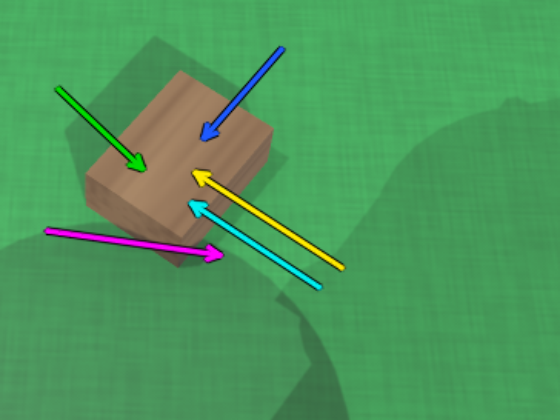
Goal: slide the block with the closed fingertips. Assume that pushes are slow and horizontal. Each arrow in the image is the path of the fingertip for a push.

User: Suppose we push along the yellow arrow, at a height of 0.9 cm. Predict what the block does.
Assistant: It slides along with almost no turn.
